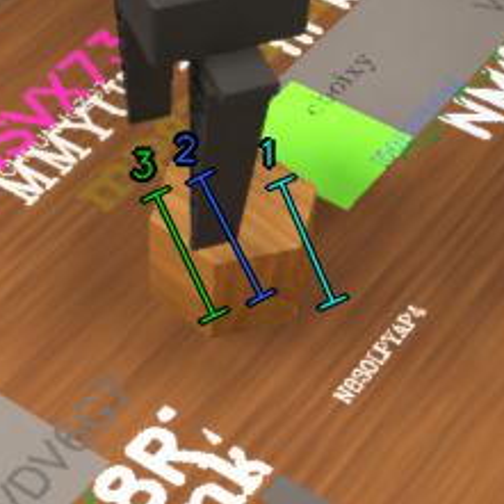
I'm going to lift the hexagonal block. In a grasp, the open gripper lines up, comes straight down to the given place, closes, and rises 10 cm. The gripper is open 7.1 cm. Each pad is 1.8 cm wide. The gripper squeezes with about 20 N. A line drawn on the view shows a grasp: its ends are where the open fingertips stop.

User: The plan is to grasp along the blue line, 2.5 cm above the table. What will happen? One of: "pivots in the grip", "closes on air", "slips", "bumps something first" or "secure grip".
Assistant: secure grip
